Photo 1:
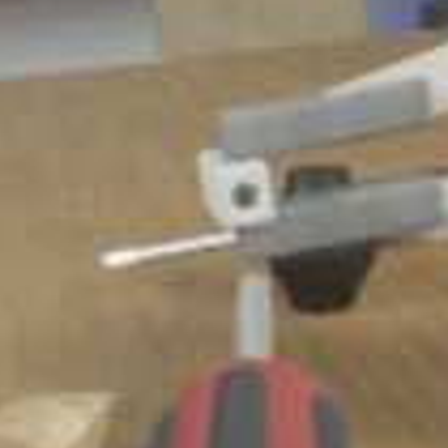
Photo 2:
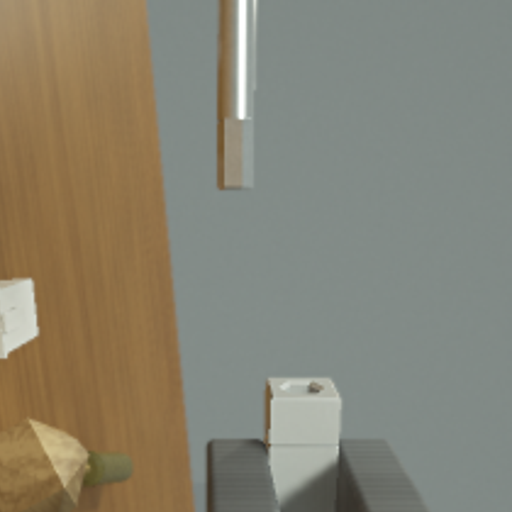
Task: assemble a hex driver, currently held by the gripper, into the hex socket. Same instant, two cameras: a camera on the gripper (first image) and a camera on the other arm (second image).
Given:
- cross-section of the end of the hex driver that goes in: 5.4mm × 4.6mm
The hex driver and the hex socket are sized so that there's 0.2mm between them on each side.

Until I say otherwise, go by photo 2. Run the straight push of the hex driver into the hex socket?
No. Tilt the hex driver's rear end 8° closer to the camera, pivoting on its tip. Turn it 11° counterclockwise, as seen from its rear end. Move the hex driver 11 mm right and 3 mm closer to the camera. Then slide it straight in.
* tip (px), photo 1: (254, 288)
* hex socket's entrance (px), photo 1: (245, 198)
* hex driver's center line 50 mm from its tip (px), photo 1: (252, 374)
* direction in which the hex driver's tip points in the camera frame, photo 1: [0.16, -0.28, 0.95]
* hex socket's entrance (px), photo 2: (302, 387)
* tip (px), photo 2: (235, 189)
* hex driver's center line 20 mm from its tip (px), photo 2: (236, 49)
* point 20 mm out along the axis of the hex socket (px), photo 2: (307, 258)
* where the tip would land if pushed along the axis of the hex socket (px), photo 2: (232, 378)
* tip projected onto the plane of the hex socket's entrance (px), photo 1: (233, 255)
